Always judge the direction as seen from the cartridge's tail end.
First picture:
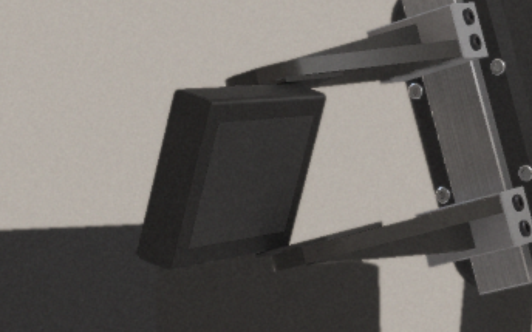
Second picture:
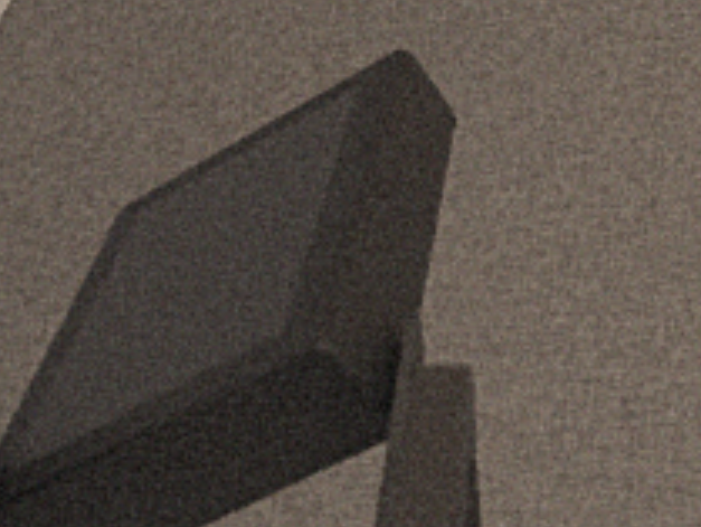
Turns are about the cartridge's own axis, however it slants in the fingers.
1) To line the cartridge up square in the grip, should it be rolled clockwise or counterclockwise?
Clockwise
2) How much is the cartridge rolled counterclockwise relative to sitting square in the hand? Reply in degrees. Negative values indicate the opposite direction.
32
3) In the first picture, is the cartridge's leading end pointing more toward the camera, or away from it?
Toward
